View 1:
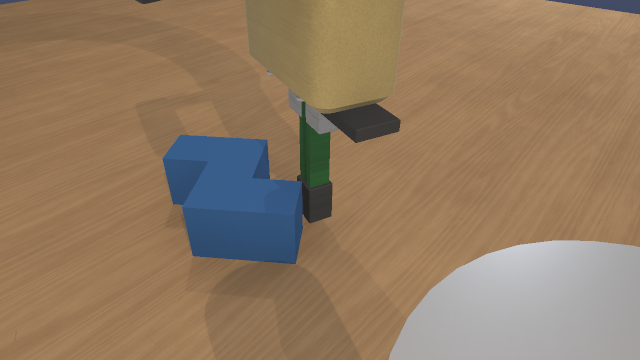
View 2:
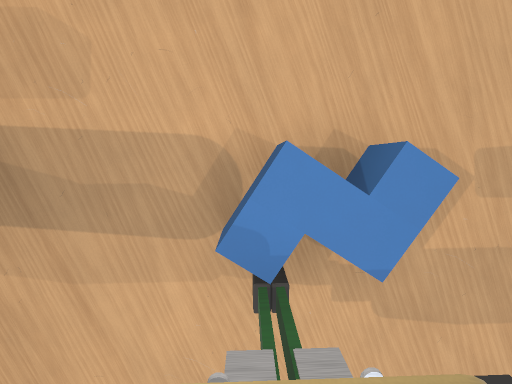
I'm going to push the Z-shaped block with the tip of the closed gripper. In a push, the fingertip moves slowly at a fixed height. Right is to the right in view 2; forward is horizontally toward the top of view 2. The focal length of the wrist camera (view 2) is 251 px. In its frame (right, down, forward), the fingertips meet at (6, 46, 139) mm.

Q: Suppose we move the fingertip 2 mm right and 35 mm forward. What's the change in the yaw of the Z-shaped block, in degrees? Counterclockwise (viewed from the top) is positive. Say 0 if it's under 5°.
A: -25

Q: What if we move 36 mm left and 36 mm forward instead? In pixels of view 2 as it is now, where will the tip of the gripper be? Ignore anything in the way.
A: (200, 212)

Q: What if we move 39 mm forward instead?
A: (267, 205)

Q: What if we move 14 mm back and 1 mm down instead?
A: (267, 298)
